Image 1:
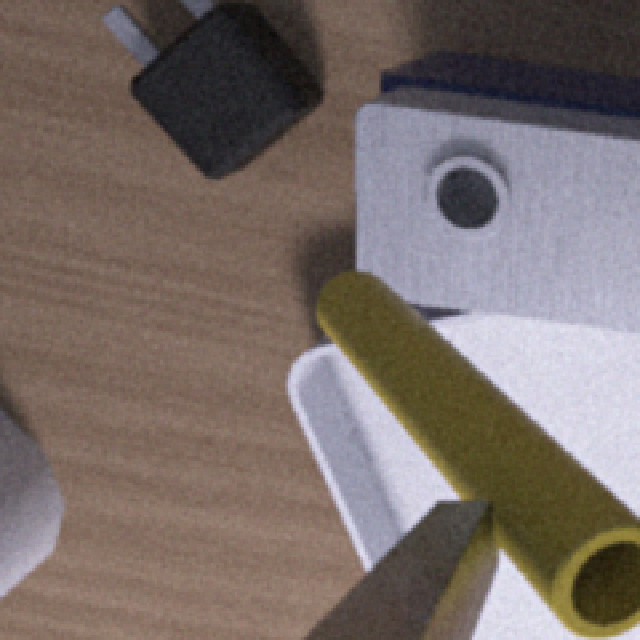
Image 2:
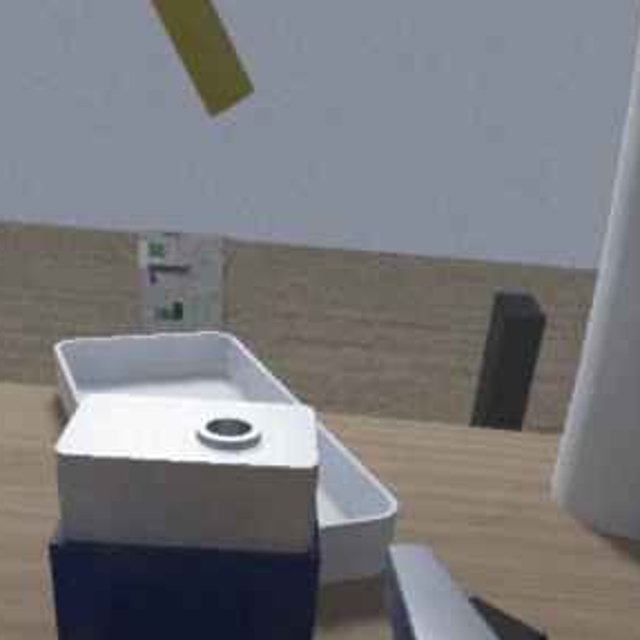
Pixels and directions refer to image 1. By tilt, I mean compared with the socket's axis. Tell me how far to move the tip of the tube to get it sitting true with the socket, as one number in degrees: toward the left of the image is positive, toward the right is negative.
-31°
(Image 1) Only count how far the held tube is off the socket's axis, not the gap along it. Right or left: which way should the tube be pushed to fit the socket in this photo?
It should be pushed to the left.
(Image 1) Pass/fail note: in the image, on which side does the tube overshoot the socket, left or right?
Right
